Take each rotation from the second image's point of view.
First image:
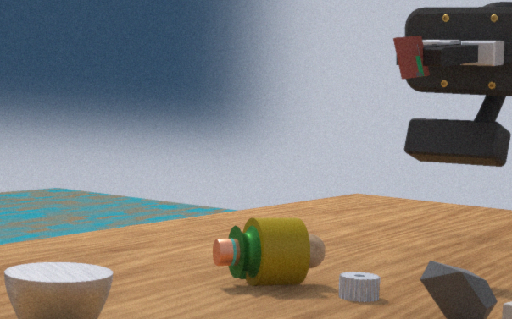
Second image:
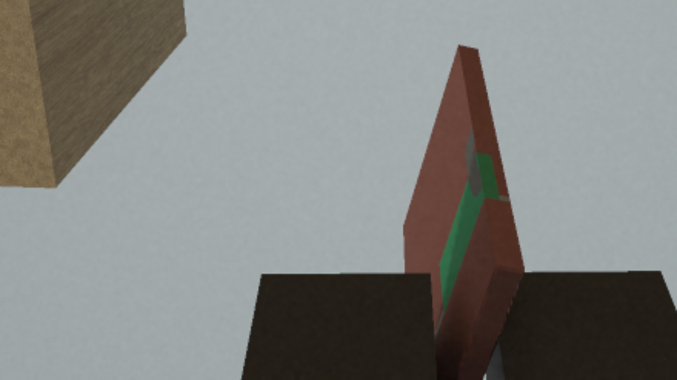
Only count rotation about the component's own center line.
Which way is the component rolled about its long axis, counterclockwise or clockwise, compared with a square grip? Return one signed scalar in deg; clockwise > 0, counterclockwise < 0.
14

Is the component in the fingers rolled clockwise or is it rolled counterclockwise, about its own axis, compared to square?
clockwise
